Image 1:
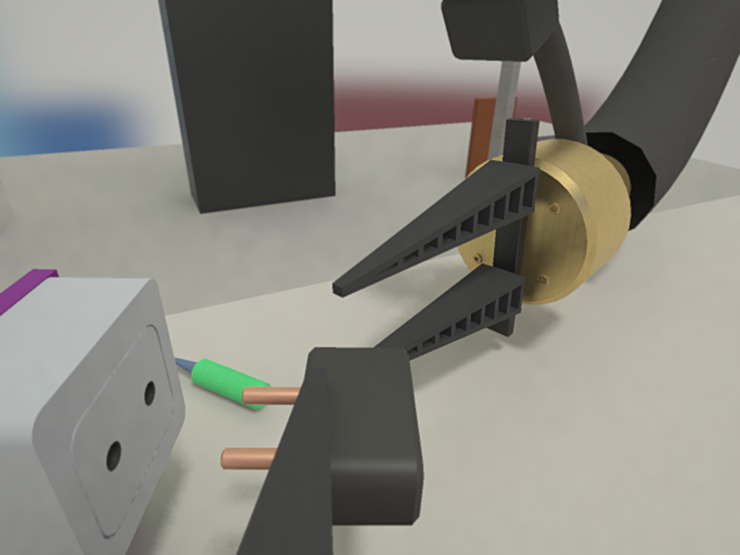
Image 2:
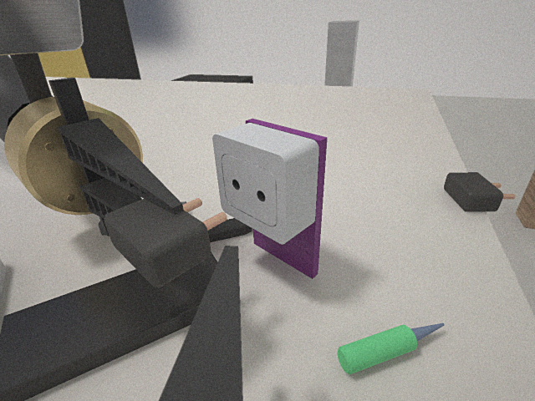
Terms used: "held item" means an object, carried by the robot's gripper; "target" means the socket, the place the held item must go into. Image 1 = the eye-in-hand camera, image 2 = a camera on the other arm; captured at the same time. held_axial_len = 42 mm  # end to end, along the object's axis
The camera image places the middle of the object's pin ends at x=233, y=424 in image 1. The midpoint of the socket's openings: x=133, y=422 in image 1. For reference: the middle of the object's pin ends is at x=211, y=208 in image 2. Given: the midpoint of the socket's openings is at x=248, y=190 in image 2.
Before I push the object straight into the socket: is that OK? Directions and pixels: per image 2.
Yes. It's lined up and straight, so guide it straight in.
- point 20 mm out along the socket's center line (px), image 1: x=220, y=422
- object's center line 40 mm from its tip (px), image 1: x=406, y=425
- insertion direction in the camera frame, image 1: [-1.00, -0.01, -0.03]
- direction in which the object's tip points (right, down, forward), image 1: [-1.00, -0.01, -0.02]
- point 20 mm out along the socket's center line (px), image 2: x=217, y=205
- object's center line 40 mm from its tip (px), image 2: x=131, y=248
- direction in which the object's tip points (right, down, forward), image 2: [0.70, -0.39, 0.60]
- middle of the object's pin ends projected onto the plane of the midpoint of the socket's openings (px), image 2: x=247, y=190
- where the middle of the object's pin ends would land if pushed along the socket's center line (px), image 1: x=132, y=424

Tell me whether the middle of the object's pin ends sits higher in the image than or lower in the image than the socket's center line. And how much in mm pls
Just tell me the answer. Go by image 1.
lower, 0.4 mm
